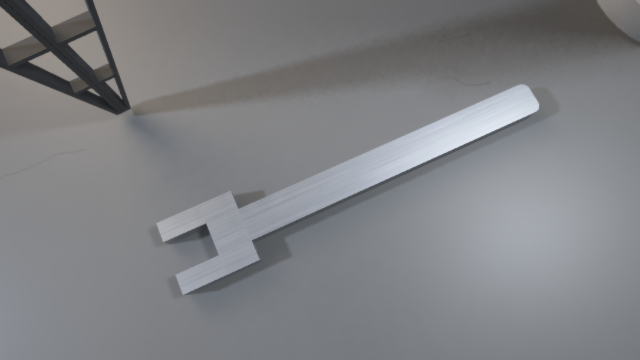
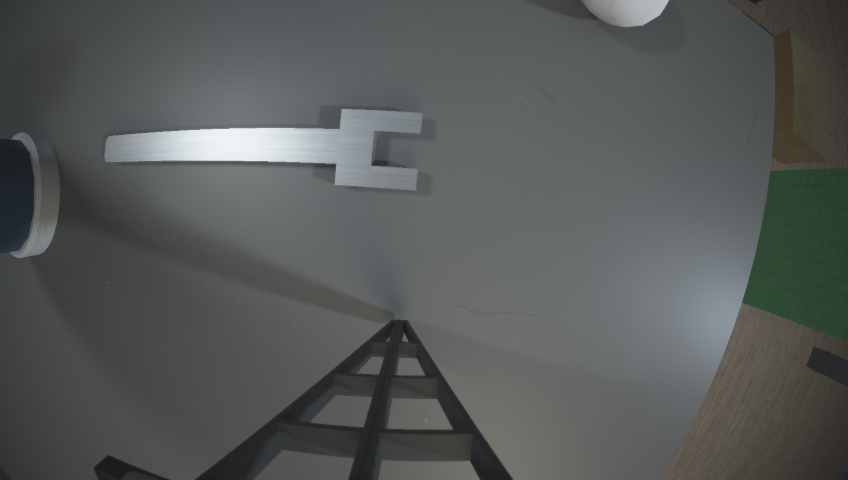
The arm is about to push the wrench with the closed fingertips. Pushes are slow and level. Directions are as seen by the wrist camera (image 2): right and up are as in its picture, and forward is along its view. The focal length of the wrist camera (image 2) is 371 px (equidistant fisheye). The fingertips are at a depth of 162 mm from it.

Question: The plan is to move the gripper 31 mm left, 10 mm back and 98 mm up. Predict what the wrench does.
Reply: It slides, and turns counterclockwise by about 20° (seen from above).
